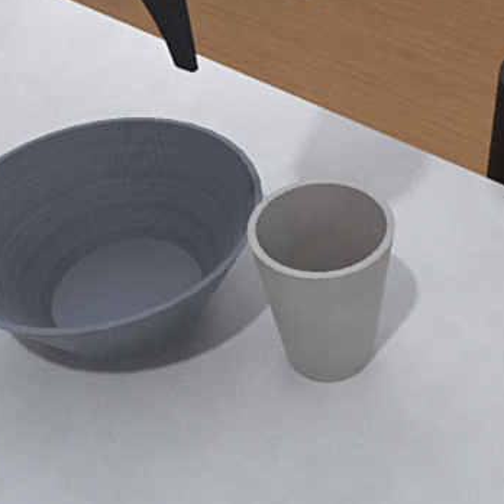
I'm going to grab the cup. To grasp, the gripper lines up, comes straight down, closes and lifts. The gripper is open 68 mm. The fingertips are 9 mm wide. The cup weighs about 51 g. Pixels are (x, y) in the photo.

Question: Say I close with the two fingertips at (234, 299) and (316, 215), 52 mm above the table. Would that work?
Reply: No.
